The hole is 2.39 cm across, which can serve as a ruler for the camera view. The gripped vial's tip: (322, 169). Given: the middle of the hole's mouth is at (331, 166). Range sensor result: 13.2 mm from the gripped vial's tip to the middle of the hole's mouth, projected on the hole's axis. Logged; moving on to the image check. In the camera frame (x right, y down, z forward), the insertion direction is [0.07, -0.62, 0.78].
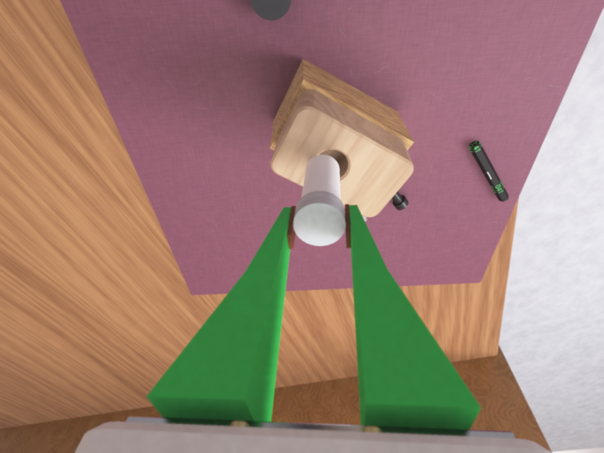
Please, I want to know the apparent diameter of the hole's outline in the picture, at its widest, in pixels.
34 px
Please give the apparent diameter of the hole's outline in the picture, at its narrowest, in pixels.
30 px
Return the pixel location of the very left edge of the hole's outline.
(314, 166)
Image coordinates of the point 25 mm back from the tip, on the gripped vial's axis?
(321, 187)
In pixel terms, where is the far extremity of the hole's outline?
(331, 180)
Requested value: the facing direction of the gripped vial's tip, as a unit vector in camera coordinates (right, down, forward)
[0.08, -0.59, 0.81]
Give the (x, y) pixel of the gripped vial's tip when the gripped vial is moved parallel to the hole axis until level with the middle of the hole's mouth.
(323, 160)
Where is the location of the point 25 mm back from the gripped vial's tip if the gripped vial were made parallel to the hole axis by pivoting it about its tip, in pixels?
(321, 189)
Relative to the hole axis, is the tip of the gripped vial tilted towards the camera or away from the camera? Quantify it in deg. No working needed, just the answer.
Away, 3°
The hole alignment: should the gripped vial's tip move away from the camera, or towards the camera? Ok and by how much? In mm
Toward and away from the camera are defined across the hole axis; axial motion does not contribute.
Away, 4.4 mm
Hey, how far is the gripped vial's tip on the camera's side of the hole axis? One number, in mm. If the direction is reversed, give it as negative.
4.4
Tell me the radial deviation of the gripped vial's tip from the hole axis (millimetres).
7.5 mm
